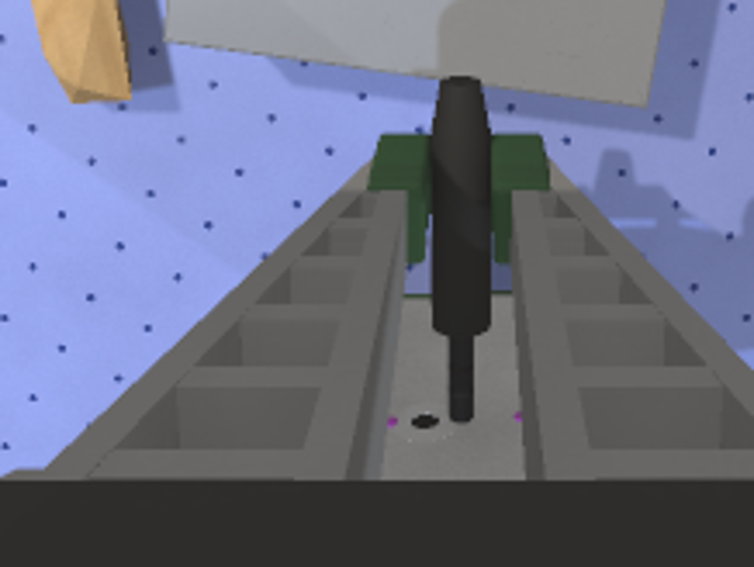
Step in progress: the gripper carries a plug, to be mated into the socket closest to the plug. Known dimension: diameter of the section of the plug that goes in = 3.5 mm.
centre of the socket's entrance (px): (425, 421)
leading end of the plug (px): (461, 419)
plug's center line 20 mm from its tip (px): (461, 282)
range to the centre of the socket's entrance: 16.2 cm
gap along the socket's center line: 0.0002 m
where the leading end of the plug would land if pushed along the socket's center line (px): (461, 420)
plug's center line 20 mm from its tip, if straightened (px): (455, 282)
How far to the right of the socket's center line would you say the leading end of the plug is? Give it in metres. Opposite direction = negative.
0.0049
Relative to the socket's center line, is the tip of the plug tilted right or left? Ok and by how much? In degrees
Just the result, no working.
2° left
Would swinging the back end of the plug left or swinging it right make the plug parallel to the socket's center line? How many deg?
2° left
